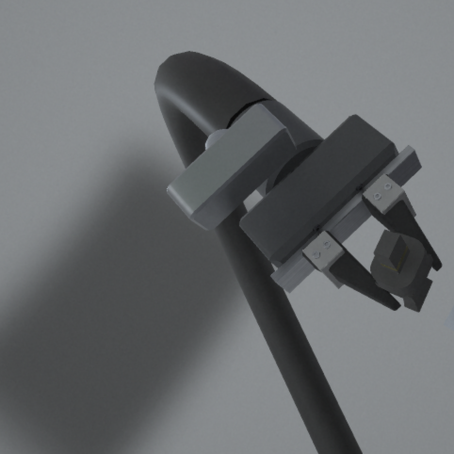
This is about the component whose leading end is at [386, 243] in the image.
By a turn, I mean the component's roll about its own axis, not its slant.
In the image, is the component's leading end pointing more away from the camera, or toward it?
Toward
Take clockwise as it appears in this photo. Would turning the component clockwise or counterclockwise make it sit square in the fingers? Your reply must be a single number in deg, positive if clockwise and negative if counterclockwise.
22.1
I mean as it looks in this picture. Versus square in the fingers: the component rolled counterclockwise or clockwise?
Counterclockwise
